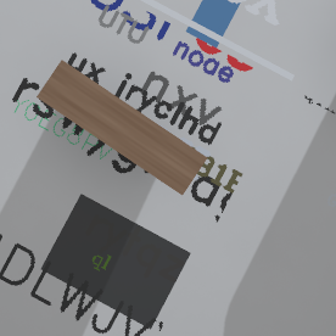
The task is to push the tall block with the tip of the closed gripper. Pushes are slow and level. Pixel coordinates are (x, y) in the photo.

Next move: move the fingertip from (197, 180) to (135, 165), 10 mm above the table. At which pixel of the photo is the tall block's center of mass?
(116, 127)

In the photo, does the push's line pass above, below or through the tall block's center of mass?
Below it

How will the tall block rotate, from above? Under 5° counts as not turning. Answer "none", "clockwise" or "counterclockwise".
clockwise
